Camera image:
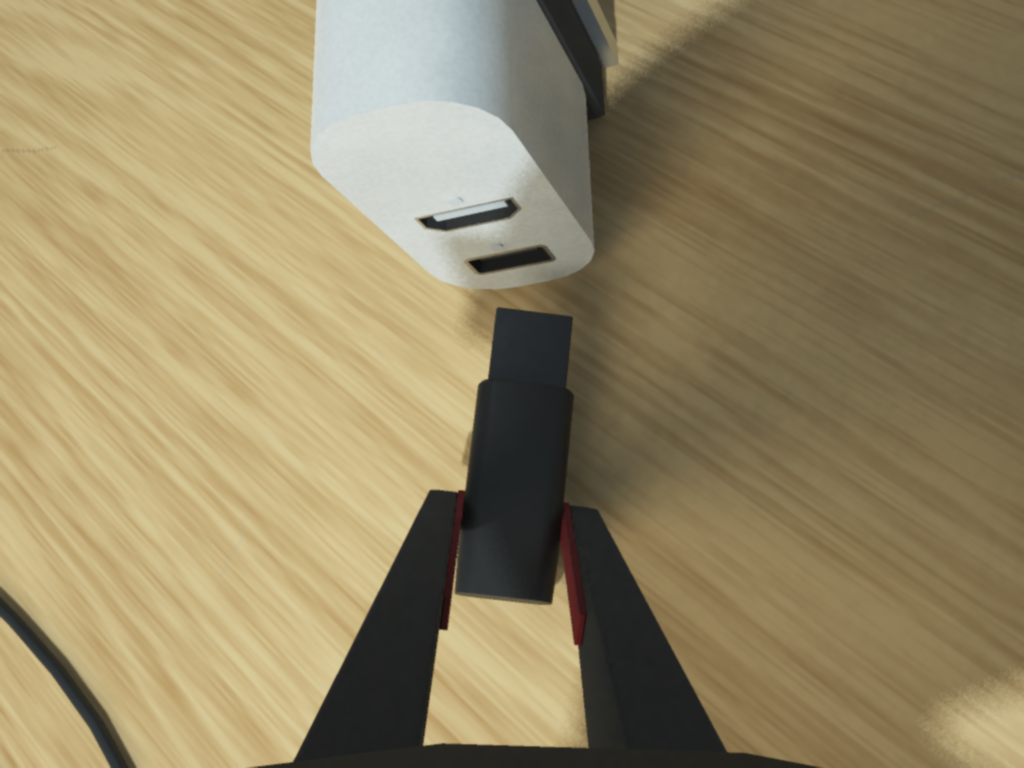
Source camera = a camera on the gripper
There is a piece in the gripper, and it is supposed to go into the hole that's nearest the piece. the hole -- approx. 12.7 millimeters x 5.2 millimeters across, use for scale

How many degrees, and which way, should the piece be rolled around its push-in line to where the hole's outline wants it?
25° counterclockwise.
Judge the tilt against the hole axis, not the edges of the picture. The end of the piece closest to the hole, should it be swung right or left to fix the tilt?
It should be swung left.
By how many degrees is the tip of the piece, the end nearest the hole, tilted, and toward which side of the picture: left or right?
8° to the right
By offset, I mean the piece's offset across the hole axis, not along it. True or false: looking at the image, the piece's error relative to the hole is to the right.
True
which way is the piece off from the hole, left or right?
right
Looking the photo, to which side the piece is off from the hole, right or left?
Right
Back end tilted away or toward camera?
away
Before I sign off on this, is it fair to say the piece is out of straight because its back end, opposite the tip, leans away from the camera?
Yes
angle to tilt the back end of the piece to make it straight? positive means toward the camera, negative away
+4°
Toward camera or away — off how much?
1.5 mm away from the camera.
